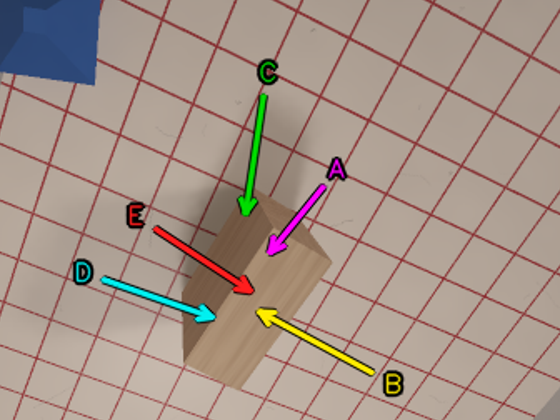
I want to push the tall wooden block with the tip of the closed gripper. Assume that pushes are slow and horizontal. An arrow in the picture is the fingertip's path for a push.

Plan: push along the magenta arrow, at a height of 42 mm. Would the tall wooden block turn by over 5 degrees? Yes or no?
No
